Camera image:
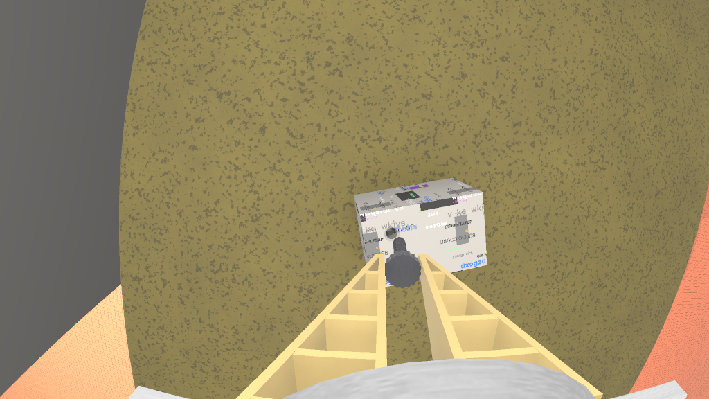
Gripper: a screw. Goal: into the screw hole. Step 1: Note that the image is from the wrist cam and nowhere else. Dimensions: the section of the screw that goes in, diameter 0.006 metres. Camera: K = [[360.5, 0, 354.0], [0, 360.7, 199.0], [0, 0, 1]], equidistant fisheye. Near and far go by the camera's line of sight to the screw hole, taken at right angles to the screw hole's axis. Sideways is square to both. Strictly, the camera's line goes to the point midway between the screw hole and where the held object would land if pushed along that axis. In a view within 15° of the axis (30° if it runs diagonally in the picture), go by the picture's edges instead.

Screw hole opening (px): (392, 233)
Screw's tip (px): (399, 242)
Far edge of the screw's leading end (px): (401, 247)
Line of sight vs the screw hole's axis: 20°
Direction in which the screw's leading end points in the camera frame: [0.08, -0.20, 0.98]
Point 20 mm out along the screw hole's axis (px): (399, 246)
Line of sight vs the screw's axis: 18°
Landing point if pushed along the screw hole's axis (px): (392, 230)
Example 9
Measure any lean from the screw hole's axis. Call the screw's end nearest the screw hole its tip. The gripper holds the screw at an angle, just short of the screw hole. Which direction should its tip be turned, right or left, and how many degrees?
Left, 7 degrees
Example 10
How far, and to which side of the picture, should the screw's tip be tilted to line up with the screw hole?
7° to the left
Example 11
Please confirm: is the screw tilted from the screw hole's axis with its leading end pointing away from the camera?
Yes
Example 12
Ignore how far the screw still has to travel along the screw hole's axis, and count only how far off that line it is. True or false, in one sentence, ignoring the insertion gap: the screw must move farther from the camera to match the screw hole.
True, it must move farther from the camera.
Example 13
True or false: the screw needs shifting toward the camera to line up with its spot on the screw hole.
False
